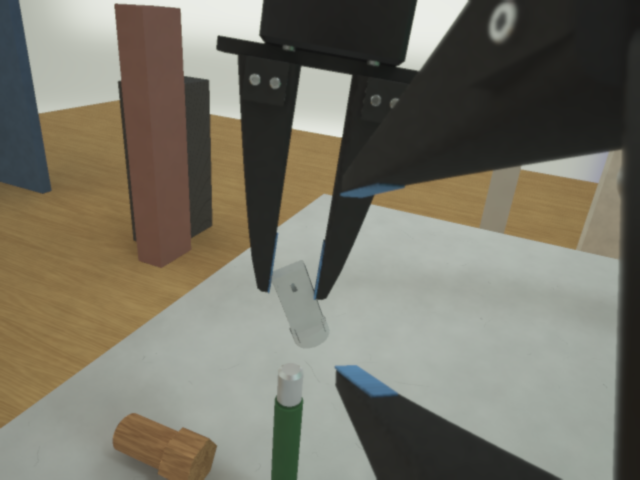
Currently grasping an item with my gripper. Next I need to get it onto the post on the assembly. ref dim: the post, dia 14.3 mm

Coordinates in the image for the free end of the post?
[290, 369]
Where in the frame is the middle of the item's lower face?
[311, 335]
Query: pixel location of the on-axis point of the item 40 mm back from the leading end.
[289, 276]
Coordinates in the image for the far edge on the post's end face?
[291, 362]
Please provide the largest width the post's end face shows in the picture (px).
18 px
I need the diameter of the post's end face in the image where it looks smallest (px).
12 px
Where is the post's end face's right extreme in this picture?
[300, 369]
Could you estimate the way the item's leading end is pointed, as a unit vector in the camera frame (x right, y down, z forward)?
[0.26, 0.82, 0.52]
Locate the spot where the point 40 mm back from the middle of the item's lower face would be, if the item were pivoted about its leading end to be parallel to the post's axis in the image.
[317, 269]
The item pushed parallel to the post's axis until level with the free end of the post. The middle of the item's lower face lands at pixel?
[308, 369]
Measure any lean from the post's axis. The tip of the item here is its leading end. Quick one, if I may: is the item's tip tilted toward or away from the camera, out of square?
Away
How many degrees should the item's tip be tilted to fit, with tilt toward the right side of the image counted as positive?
-19°
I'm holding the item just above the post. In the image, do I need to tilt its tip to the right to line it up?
No
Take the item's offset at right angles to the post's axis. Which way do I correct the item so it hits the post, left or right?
left
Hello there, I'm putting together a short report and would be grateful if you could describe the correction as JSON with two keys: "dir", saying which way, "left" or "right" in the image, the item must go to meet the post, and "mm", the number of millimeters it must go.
{"dir": "left", "mm": 9.9}
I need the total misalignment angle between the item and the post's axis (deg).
21°
